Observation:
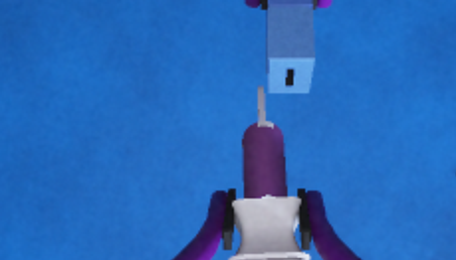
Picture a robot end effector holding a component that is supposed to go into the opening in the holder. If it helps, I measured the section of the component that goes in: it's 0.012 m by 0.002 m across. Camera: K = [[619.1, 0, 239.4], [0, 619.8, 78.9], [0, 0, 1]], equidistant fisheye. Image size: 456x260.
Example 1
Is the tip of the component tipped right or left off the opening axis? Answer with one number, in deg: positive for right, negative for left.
-3

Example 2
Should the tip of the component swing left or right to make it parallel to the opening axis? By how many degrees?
Right, 3 deg

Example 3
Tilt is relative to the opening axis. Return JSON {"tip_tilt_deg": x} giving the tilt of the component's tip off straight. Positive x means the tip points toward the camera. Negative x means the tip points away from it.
{"tip_tilt_deg": -11}

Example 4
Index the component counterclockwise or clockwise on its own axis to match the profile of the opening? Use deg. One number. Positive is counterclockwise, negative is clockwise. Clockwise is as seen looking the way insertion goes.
-1

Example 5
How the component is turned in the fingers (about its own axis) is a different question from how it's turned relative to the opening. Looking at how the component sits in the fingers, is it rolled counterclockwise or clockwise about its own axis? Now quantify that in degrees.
0 deg

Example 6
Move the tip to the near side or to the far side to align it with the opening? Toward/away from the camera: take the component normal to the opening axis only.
Near side

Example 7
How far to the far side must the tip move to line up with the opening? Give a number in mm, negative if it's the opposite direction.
-9
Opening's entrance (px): (289, 77)
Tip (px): (260, 96)
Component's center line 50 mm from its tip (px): (268, 250)
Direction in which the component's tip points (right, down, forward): [-0.02, -0.81, 0.59]
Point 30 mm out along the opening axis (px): (291, 176)
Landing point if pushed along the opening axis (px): (260, 90)
